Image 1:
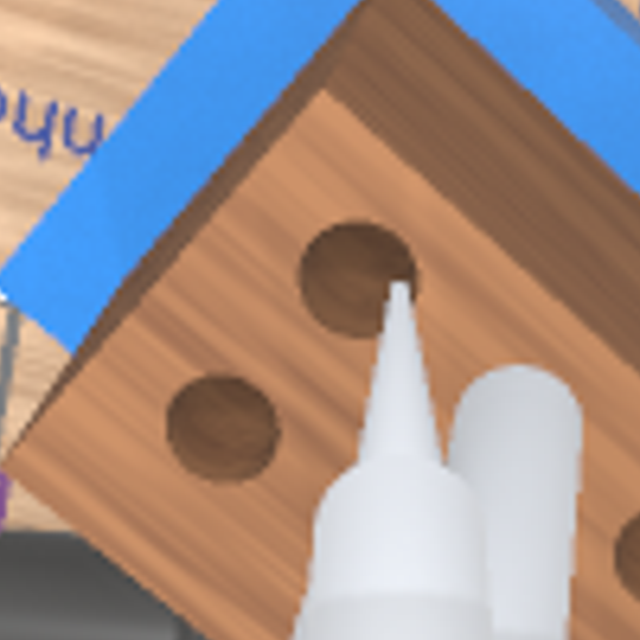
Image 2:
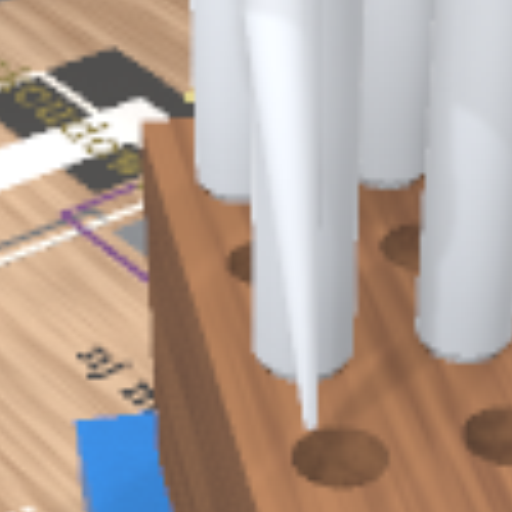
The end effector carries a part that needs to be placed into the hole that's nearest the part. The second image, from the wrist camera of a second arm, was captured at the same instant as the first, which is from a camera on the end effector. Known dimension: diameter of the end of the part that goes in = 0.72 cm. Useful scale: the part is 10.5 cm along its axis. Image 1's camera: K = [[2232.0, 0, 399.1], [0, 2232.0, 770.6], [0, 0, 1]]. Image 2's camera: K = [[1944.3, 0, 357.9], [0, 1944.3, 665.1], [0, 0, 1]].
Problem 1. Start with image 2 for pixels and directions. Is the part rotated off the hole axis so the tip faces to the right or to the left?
right

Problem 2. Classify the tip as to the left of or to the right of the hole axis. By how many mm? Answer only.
left, 3.2 mm

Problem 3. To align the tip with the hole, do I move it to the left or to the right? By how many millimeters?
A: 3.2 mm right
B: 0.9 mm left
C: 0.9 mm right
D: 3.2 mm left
A

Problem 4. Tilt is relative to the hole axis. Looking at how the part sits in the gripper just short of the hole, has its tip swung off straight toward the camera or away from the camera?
Its tip has swung 4° toward the camera.

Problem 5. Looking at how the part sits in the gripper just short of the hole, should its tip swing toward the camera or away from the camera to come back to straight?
Its tip should swing 4° away from the camera.

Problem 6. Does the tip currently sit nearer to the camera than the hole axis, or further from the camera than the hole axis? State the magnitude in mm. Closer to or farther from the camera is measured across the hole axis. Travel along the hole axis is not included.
further, 2.1 mm

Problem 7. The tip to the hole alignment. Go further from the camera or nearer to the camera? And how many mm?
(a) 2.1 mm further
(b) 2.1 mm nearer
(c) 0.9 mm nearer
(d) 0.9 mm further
b
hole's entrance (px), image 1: (358, 280)
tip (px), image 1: (399, 289)
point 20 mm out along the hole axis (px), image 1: (328, 360)
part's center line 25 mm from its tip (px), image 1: (399, 399)
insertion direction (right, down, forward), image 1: [0.10, -0.50, 0.86]
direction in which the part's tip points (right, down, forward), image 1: [0.00, -0.51, 0.86]
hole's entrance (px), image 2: (340, 457)
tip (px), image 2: (311, 425)
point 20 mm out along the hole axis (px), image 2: (345, 296)
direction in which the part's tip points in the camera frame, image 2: [0.04, 0.76, 0.65]
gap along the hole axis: 2.5 mm
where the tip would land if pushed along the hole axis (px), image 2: (310, 444)
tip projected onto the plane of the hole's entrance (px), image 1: (402, 280)
